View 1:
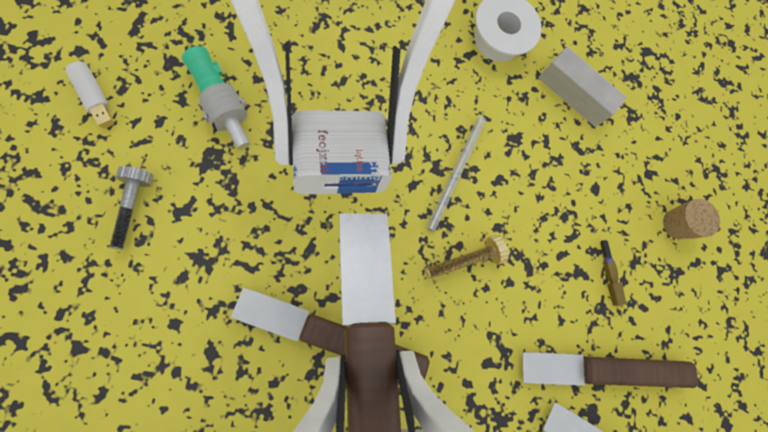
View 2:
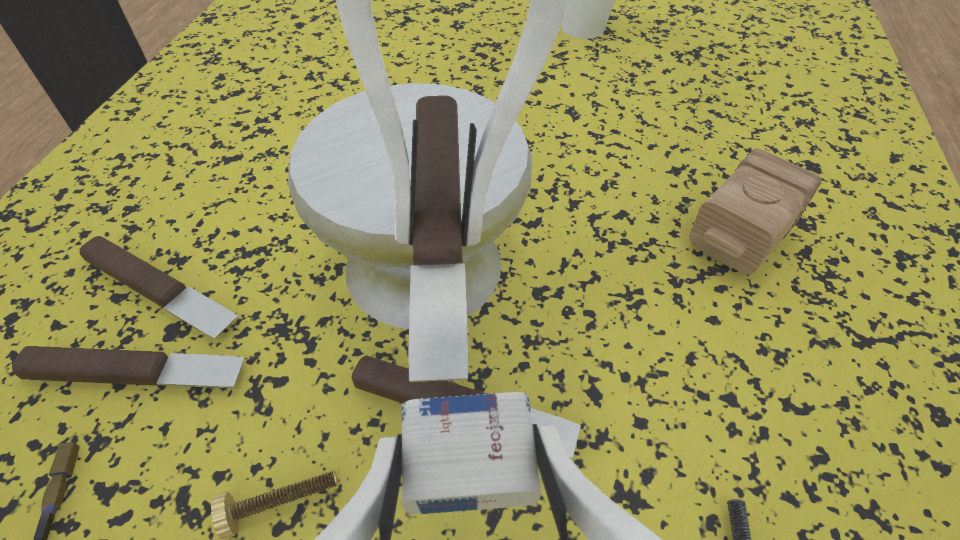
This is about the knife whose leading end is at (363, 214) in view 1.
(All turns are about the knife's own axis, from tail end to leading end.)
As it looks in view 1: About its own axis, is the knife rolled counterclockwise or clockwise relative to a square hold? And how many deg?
8.9° clockwise

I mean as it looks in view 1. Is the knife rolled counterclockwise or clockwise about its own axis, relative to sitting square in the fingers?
clockwise

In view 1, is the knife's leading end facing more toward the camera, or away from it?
away
